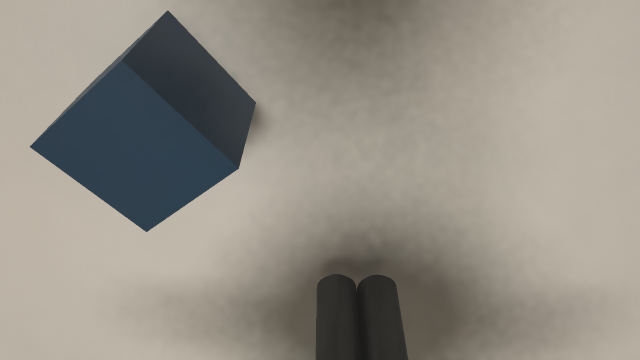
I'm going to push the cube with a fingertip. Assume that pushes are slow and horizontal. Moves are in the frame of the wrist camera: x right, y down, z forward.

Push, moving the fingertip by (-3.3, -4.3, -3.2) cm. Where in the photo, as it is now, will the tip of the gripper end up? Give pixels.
(196, 103)

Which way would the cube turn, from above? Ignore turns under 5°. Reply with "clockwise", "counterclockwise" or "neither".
counterclockwise
